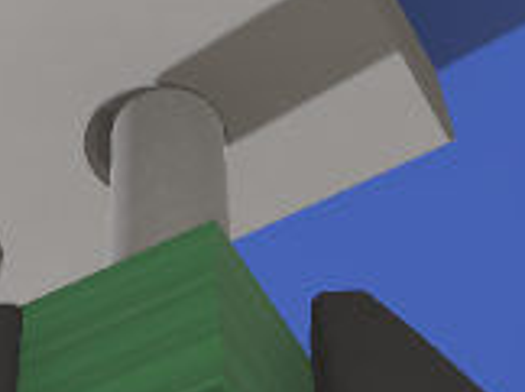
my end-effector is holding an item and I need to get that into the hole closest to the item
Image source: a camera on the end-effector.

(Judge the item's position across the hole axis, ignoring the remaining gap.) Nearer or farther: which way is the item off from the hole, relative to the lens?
Nearer

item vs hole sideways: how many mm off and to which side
1.5 mm, right
